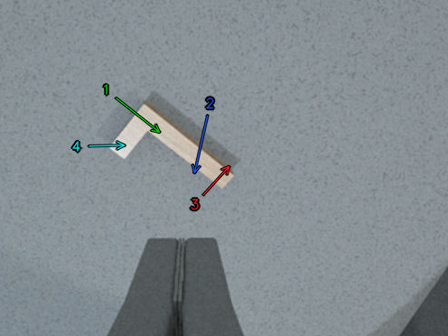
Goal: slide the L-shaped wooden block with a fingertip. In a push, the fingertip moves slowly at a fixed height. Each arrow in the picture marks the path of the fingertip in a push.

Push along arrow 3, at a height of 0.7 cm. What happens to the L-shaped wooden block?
It slides, and turns counterclockwise by about 20° (seen from above).
